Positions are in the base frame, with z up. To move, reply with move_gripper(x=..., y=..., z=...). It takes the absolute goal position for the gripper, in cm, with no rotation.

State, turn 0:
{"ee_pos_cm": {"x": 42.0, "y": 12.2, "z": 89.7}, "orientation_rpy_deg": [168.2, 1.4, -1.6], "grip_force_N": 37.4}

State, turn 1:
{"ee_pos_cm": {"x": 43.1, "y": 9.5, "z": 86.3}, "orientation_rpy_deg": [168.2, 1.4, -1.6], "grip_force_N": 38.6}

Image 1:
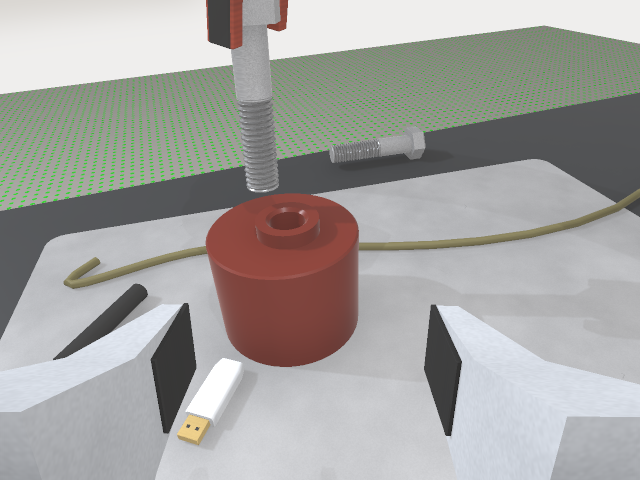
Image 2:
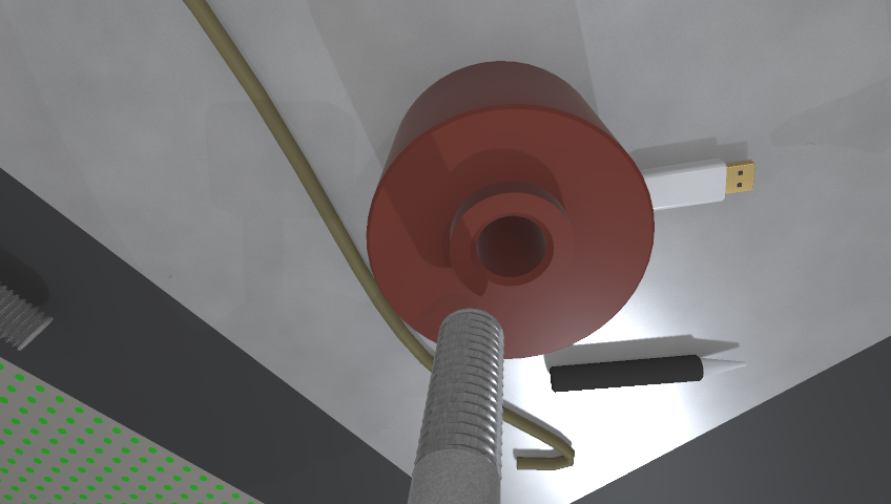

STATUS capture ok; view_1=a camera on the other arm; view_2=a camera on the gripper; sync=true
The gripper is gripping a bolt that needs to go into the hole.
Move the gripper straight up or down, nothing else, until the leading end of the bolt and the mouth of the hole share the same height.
move_gripper(x=43.1, y=9.5, z=85.3)

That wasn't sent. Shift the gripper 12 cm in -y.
move_gripper(x=43.1, y=-2.5, z=86.3)
